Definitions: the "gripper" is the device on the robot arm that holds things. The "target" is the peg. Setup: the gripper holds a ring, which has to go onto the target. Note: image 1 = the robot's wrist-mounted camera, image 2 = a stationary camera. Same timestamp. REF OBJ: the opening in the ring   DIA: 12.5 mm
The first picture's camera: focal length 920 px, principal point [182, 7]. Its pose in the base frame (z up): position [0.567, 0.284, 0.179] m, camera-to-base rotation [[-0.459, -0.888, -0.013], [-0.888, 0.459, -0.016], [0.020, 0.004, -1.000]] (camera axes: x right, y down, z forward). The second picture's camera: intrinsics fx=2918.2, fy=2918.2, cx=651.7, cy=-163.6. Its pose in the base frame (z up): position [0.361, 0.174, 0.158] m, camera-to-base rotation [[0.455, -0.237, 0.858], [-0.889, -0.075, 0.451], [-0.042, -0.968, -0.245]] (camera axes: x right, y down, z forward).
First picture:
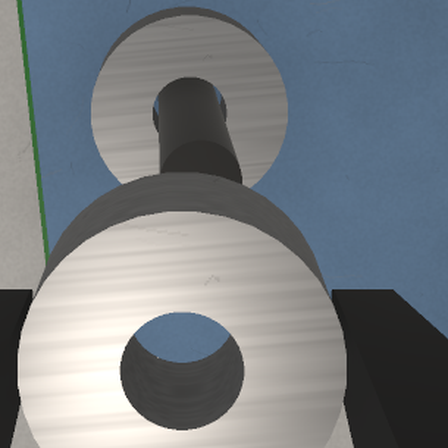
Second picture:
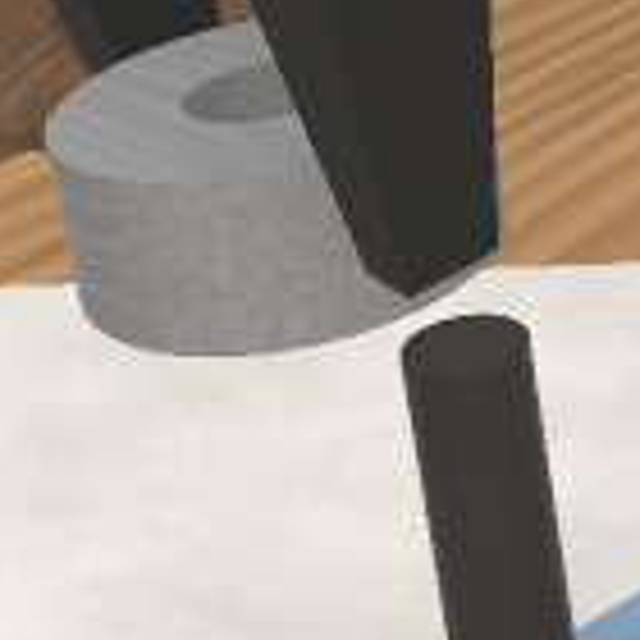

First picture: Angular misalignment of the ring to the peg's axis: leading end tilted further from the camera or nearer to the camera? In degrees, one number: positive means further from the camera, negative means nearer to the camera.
0

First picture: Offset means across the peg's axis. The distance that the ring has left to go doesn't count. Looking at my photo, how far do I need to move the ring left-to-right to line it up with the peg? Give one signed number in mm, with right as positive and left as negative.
+4.0 mm

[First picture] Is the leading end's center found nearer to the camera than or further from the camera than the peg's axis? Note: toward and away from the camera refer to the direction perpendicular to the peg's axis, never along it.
further

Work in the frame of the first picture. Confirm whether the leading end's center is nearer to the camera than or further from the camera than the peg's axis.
further
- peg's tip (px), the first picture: [200, 180]
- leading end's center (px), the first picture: [182, 311]
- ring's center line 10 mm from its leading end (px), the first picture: [182, 352]
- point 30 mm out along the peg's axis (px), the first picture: [216, 274]
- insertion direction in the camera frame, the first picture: [-0.03, -0.11, 0.99]
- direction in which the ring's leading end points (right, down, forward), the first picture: [0.00, -0.11, 0.99]
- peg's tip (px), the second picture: [464, 345]
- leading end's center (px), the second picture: [295, 256]
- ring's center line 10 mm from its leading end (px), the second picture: [272, 137]
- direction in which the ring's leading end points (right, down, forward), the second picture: [0.14, 0.95, 0.29]
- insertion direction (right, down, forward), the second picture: [0.12, 0.94, 0.31]
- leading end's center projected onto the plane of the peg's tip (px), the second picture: [319, 390]
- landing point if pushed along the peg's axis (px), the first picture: [179, 271]
